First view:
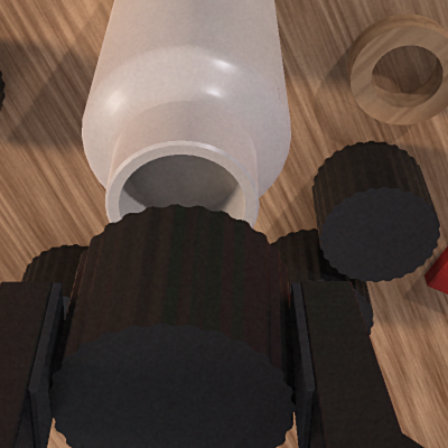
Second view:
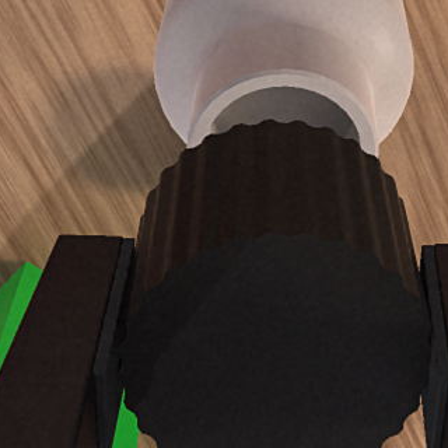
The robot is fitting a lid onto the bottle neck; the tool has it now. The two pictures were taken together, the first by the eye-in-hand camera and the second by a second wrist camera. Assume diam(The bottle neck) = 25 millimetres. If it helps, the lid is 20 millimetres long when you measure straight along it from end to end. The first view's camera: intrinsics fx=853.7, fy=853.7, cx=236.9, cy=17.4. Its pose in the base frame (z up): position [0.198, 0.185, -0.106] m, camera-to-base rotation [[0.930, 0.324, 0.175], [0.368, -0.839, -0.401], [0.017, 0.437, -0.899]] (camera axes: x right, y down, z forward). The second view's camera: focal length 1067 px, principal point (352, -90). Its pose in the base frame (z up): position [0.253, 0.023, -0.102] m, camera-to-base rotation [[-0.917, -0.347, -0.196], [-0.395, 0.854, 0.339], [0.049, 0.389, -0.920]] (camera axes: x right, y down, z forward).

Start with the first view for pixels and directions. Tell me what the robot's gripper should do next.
Swing the lid's back end 3° toward the camera, pivoting on its leading end. Move the lid 1 mm left and 1 mm toward the camera. Then slide it straight on.
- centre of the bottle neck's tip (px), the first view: (182, 206)
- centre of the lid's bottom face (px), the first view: (183, 285)
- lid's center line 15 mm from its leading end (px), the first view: (174, 374)
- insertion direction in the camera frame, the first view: [-0.02, -0.44, 0.90]
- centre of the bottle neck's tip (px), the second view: (283, 153)
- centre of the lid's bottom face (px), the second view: (274, 236)
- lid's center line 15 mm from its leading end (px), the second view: (276, 327)
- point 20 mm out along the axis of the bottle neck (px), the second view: (281, 260)
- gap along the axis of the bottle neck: 17 mm
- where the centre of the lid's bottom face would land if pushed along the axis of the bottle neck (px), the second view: (276, 148)
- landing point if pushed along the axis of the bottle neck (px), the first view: (187, 210)
